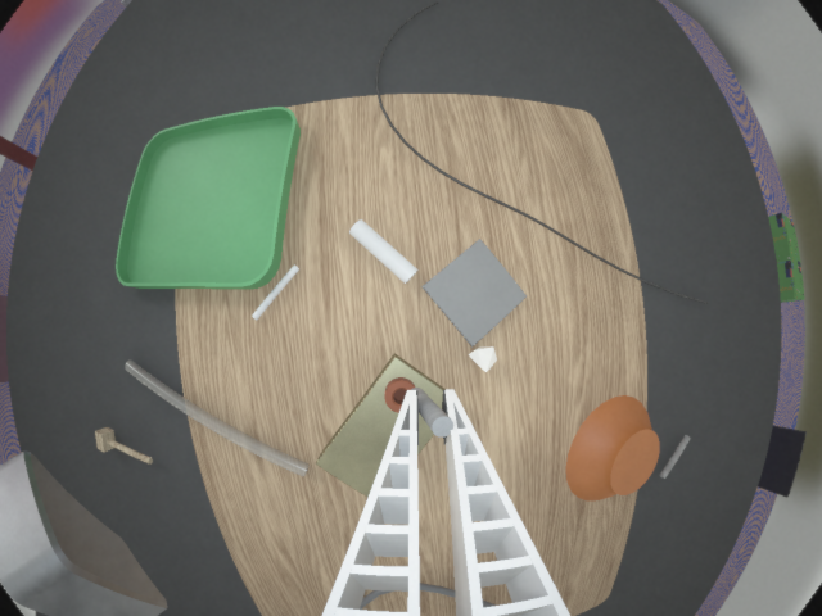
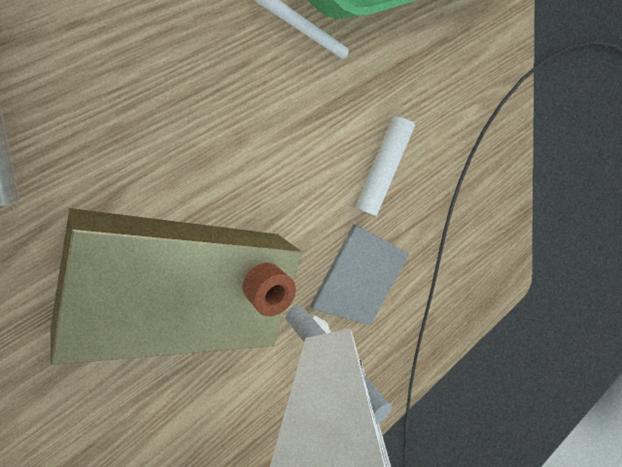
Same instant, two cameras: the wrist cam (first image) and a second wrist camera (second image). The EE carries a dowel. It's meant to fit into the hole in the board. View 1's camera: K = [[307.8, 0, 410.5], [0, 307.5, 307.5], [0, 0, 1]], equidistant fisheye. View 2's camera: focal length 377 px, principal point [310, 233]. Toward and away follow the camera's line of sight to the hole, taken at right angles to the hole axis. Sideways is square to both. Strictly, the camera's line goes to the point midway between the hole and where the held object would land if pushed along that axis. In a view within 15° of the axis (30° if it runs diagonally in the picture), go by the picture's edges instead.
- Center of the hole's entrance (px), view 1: [401, 397]
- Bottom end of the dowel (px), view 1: [416, 394]
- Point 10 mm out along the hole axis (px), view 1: [402, 401]
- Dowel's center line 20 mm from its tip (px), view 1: [425, 405]
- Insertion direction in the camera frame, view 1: [-0.07, 0.07, 1.00]
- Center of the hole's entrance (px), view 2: [276, 296]
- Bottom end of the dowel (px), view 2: [295, 314]
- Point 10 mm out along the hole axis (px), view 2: [289, 309]
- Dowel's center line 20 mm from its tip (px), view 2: [325, 350]
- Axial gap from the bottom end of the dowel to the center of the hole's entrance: 6.0 mm
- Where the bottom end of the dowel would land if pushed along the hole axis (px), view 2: [287, 306]
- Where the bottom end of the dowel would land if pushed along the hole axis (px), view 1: [415, 392]
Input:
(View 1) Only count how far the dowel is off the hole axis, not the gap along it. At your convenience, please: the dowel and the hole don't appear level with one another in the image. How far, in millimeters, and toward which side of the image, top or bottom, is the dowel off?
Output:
Toward the top, 2.4 mm
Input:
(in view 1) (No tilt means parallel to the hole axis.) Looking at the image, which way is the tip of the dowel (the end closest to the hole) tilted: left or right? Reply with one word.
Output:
left
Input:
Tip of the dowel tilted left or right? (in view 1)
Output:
Left
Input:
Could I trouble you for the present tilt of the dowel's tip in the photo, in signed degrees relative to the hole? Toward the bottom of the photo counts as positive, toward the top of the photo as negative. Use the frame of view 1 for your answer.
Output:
-1.6°
